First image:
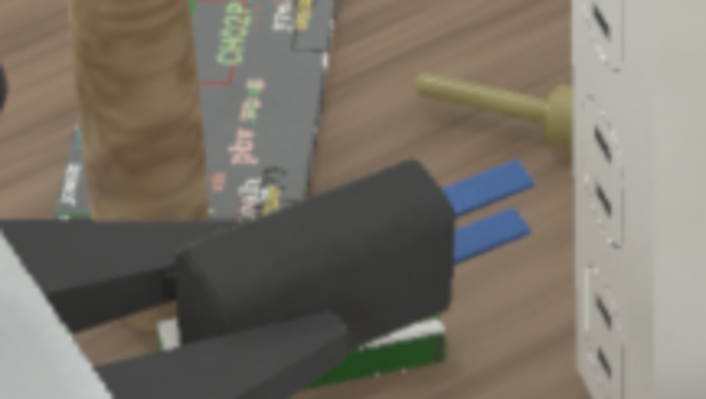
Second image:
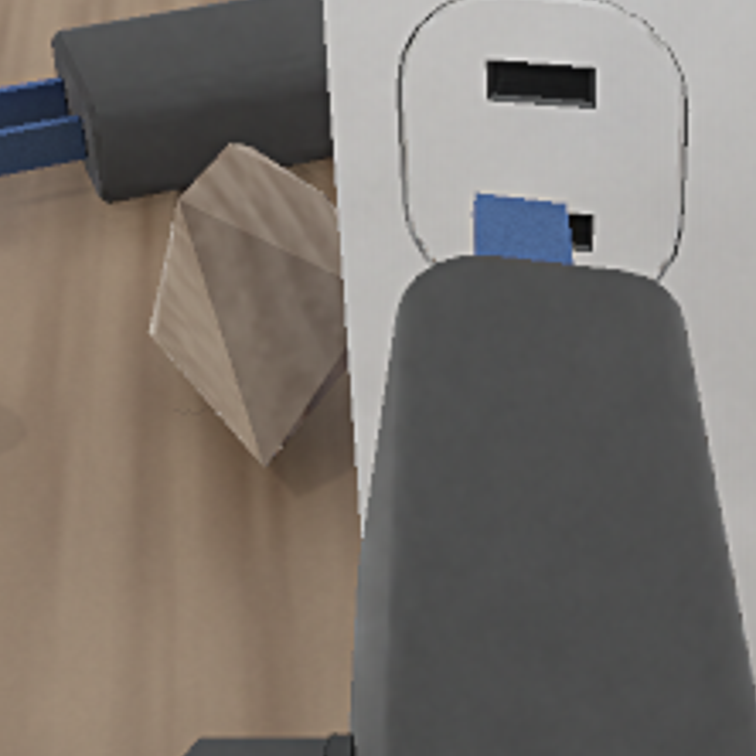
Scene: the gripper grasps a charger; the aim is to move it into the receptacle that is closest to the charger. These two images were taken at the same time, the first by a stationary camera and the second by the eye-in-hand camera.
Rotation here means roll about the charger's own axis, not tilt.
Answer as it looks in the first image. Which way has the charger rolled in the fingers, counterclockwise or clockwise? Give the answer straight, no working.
Clockwise
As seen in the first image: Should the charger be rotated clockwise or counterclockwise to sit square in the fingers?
Counterclockwise
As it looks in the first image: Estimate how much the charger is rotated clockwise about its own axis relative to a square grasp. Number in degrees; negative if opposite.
10
